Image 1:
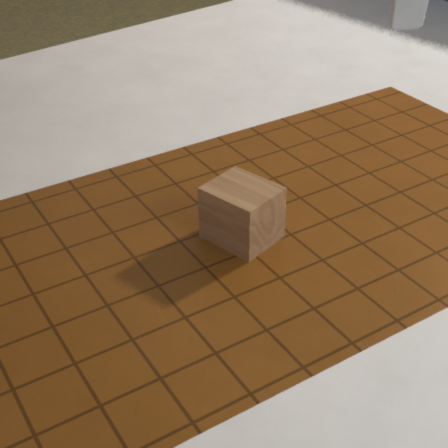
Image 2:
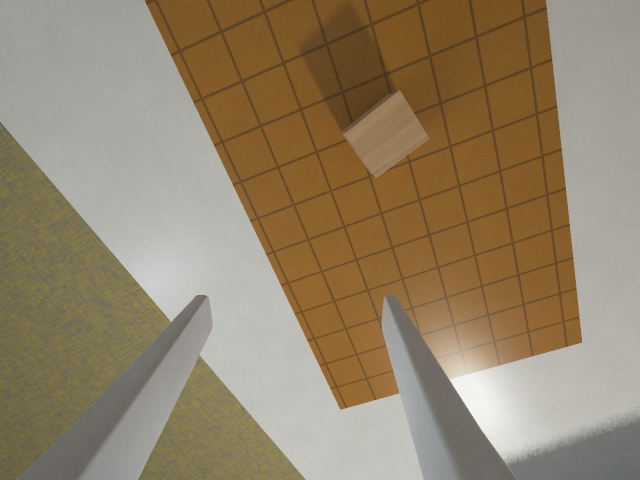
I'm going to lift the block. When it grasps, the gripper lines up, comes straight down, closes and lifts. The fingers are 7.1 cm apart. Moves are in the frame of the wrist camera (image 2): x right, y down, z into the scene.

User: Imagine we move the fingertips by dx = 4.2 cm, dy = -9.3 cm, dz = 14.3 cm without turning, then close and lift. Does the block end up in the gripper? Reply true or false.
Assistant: false

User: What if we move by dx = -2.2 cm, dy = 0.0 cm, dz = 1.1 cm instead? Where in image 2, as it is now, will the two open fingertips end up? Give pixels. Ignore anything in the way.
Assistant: (170, 305) and (328, 305)

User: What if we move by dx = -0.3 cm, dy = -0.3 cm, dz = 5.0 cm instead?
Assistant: (236, 286) and (360, 286)
